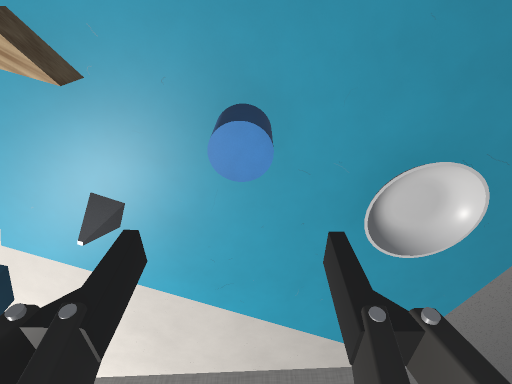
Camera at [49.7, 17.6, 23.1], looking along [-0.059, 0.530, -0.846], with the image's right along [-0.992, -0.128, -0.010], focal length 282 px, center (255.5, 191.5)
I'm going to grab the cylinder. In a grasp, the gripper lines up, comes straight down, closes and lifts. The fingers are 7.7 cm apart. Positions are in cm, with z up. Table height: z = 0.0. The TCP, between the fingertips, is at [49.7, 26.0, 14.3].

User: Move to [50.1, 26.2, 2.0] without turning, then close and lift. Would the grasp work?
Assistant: Yes

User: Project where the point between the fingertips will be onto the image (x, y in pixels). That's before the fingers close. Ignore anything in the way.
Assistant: [239, 140]

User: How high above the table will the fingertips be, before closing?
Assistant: 2.0 cm
